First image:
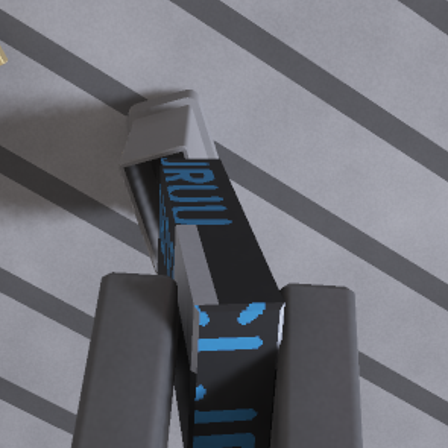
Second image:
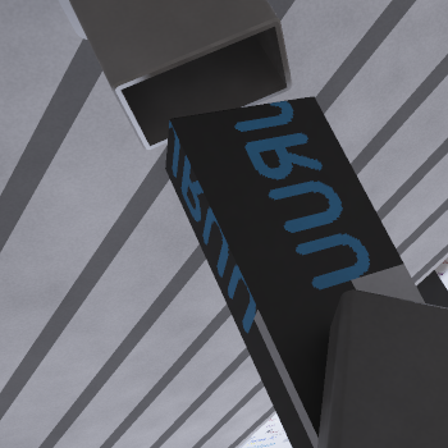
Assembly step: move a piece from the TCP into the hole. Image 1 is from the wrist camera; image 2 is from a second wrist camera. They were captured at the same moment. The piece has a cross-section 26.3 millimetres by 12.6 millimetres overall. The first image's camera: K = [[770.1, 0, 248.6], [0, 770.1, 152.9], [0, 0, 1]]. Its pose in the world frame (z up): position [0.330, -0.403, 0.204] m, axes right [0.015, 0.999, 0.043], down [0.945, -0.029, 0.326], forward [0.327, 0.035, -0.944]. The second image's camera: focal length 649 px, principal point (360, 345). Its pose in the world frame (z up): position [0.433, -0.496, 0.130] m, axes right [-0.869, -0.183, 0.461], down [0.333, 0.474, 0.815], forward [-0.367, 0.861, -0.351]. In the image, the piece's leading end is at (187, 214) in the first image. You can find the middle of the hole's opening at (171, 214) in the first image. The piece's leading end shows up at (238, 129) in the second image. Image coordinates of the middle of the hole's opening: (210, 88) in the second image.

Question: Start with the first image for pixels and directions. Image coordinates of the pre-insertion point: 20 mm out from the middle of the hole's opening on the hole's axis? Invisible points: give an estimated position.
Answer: (166, 253)

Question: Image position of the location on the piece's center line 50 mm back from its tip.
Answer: (221, 337)

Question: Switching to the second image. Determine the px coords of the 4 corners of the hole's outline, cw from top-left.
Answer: (120, 89), (275, 26), (287, 87), (149, 146)

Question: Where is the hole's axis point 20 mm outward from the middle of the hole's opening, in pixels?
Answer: (256, 171)

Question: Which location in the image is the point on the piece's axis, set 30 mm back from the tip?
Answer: (309, 273)

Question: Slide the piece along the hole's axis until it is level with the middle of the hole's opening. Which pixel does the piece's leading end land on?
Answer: (224, 104)

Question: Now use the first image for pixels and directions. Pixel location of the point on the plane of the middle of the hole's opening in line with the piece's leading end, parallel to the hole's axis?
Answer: (188, 202)

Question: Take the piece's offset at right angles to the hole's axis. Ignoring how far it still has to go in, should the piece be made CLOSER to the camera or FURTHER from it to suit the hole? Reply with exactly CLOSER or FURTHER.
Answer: FURTHER

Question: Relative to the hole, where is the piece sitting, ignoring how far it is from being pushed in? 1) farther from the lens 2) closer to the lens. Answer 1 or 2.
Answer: 2

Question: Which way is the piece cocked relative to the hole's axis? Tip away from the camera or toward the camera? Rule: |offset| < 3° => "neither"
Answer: neither

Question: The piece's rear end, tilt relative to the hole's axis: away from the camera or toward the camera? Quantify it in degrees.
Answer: toward, 1°

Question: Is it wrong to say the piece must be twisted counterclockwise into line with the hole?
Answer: No

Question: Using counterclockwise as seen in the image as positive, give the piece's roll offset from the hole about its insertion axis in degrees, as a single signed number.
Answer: -19

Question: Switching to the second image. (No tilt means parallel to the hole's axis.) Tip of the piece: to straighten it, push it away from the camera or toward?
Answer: Away
